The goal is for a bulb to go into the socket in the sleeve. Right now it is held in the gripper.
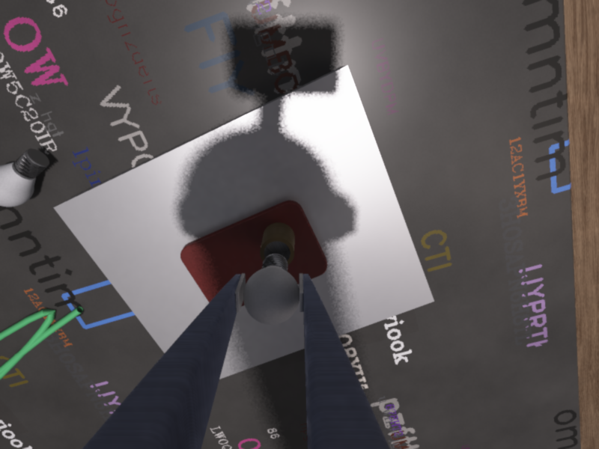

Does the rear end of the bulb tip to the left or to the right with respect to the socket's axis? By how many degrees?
Left, 0.2°
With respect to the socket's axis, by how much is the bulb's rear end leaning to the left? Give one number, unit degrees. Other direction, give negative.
0.2
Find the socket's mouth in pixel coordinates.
[277, 253]
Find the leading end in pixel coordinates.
[275, 264]
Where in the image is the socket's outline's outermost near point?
[278, 241]
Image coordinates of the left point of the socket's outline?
[264, 251]
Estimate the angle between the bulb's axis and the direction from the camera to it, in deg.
29.0°
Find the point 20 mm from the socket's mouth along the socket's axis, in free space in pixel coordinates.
[274, 274]
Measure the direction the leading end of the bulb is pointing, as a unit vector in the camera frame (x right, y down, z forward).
[0.00, -0.38, 0.92]
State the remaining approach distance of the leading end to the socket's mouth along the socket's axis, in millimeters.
9.3 mm
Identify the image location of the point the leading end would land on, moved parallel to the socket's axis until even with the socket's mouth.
[276, 255]
